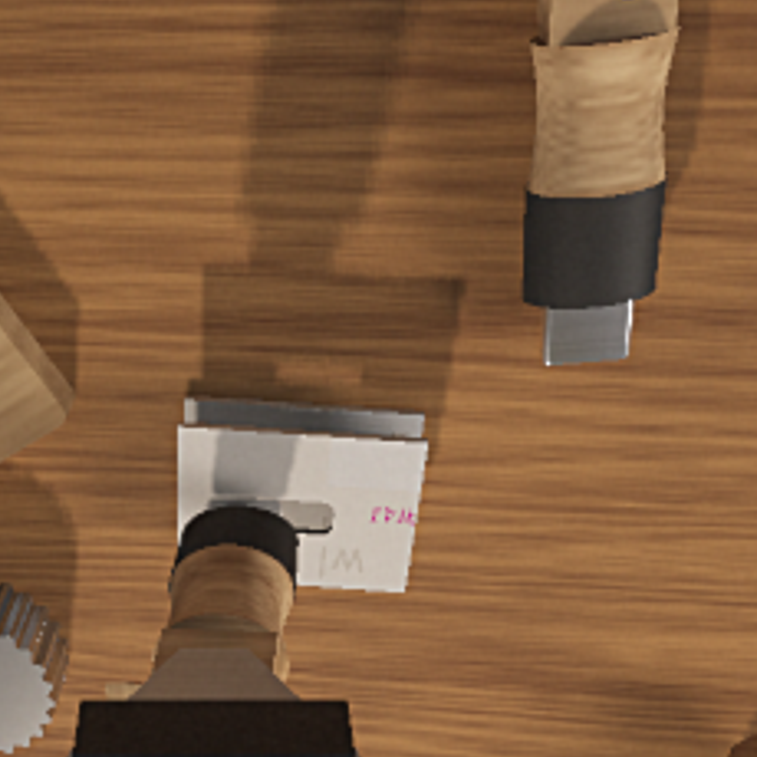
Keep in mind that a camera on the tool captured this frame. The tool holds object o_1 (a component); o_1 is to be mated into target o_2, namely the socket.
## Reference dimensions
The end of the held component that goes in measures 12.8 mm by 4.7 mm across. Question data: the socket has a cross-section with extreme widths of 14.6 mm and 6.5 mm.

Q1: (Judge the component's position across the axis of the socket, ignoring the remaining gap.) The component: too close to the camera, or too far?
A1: Too close

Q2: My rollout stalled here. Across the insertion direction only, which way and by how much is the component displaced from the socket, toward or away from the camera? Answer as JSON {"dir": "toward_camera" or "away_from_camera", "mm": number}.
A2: {"dir": "toward_camera", "mm": 1.3}

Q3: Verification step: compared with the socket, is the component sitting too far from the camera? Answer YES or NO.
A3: NO

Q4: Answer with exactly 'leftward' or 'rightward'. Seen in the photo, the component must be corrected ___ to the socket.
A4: rightward

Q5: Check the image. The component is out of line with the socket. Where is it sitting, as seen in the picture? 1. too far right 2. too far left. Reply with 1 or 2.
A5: 2

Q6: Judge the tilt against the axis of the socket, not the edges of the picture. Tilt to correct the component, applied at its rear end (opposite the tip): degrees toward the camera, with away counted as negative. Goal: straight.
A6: -4°

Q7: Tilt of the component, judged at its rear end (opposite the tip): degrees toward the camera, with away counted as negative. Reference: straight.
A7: 4°

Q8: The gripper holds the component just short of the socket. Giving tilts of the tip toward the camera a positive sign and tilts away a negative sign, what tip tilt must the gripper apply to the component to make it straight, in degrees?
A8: +4°
